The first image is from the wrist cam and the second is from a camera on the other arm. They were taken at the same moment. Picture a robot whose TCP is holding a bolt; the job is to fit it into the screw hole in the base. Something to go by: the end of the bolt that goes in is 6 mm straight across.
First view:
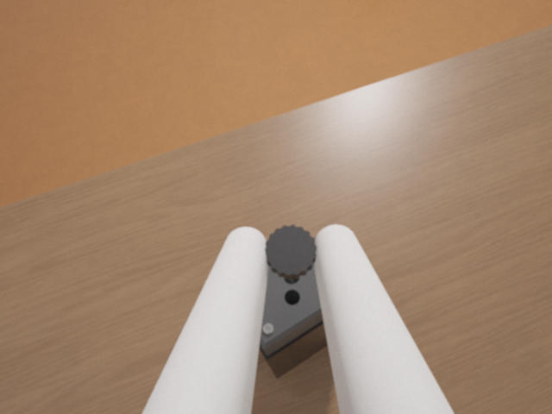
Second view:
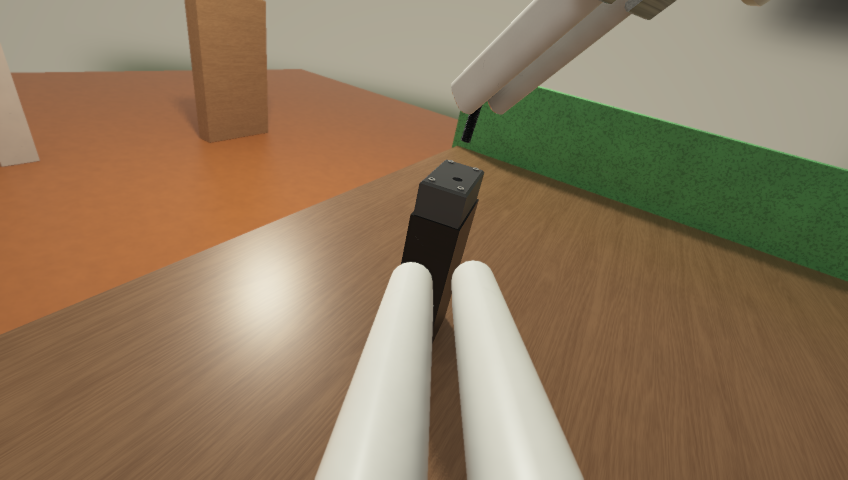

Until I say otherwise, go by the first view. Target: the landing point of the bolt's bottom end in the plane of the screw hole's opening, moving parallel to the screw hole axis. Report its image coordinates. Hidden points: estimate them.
[292, 294]

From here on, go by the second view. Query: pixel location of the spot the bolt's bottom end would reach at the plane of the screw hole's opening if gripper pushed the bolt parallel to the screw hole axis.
[456, 178]

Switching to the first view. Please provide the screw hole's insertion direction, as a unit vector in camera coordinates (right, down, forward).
[0.04, 0.47, 0.88]

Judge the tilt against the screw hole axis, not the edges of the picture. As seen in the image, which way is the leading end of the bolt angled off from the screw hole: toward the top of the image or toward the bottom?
top

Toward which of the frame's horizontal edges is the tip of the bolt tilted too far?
Toward the top edge

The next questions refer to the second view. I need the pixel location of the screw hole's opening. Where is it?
[457, 179]

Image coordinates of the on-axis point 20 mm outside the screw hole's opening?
[465, 147]

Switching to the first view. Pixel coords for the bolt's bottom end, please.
[291, 276]

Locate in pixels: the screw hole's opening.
[292, 297]

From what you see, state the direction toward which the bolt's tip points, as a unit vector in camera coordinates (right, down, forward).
[0.05, 0.39, 0.92]

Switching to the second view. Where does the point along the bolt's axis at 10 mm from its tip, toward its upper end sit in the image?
[470, 124]

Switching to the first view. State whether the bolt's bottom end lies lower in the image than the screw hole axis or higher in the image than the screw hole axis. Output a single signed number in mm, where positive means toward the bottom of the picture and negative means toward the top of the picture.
-1.2

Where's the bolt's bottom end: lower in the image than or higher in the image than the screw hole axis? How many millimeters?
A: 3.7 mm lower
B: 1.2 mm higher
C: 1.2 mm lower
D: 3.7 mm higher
B

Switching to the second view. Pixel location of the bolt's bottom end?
[465, 140]

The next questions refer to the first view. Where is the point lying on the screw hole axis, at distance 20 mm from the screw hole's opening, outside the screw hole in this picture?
[291, 282]

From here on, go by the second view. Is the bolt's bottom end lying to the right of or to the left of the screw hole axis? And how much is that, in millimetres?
1.0 mm left

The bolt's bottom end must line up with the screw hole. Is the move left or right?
Right
